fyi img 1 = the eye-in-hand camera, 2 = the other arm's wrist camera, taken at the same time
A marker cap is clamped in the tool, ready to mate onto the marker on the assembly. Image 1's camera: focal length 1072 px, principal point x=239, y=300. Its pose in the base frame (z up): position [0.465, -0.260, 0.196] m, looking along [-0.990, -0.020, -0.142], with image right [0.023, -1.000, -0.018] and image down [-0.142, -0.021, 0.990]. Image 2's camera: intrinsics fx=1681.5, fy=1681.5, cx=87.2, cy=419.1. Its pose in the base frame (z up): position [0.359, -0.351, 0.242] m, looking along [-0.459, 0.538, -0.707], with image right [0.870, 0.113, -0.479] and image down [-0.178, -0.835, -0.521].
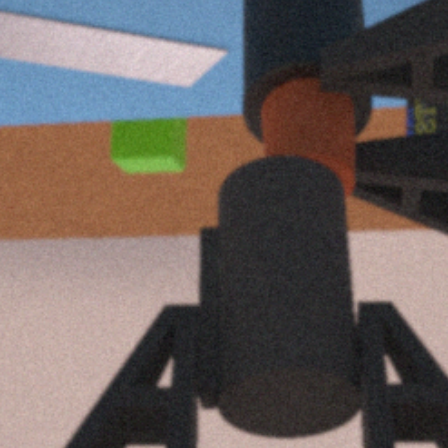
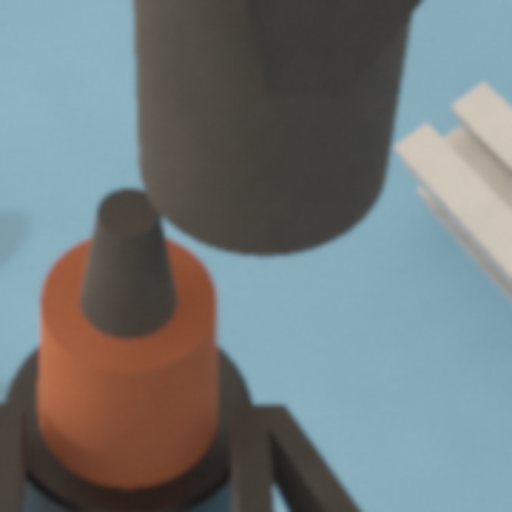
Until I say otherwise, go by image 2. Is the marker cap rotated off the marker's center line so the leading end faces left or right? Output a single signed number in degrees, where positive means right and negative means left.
2

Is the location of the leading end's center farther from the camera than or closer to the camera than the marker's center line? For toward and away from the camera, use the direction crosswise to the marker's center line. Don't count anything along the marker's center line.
Farther

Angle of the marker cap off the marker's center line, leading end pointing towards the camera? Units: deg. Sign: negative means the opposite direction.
-1
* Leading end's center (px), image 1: x=281, y=196
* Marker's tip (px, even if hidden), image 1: x=313, y=236
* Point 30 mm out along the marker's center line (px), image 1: x=321, y=413
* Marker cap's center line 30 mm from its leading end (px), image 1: x=288, y=381
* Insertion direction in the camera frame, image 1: [0.01, -0.81, 0.59]
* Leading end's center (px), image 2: x=262, y=160
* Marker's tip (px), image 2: x=128, y=211
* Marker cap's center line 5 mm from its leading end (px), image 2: x=265, y=113
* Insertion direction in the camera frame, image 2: [0.02, 0.54, 0.84]
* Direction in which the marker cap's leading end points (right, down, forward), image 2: [0.05, 0.53, 0.84]
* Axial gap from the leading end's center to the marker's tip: 0 mm
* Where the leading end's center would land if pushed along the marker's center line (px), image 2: x=261, y=164
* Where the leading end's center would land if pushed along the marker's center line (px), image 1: x=281, y=194

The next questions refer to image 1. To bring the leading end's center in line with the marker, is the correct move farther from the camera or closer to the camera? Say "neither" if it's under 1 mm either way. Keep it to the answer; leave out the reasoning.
Farther

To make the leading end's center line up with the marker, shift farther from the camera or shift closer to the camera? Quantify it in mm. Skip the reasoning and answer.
Farther, 10 mm
